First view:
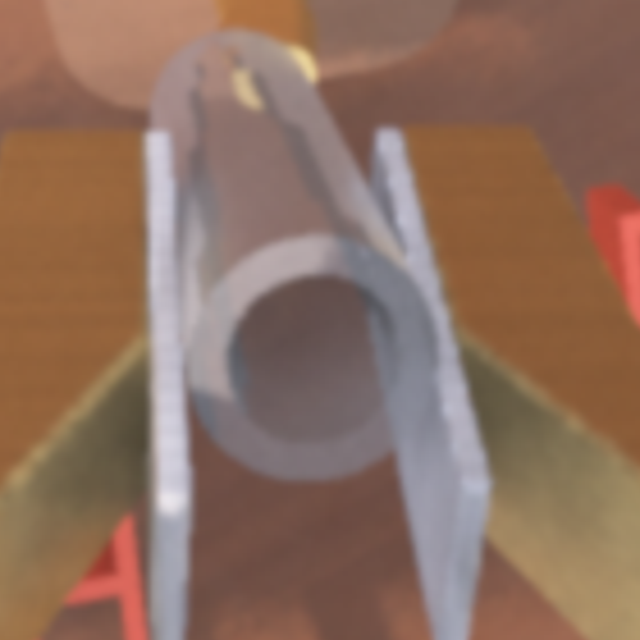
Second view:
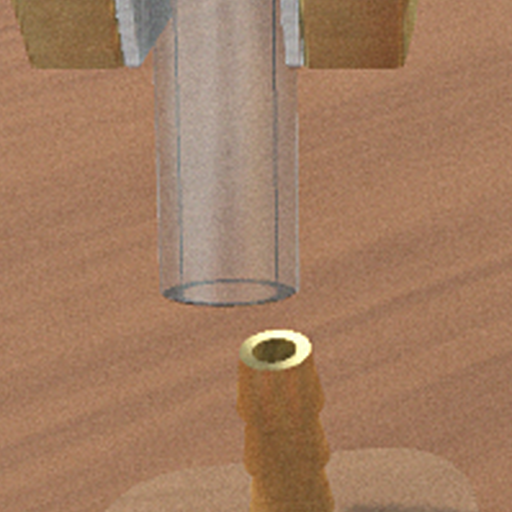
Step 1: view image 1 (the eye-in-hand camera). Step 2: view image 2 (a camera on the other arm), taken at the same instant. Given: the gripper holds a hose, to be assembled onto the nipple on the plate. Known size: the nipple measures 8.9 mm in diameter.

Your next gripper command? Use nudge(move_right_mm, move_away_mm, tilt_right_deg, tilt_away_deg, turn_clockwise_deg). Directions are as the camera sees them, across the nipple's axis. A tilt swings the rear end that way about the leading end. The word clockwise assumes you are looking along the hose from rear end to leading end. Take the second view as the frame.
nudge(3.6, -2.0, -6, -19, 0)
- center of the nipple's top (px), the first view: x=274, y=77
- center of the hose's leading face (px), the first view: x=232, y=109
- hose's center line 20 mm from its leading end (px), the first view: x=259, y=191
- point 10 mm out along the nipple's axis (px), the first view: x=286, y=150
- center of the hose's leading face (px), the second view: x=230, y=292
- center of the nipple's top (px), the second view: x=274, y=350
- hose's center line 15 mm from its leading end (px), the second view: x=227, y=138
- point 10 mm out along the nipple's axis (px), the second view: x=264, y=262
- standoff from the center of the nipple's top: 6.0 mm
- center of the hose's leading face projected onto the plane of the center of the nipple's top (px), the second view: x=236, y=343
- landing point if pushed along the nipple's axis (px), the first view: x=227, y=67
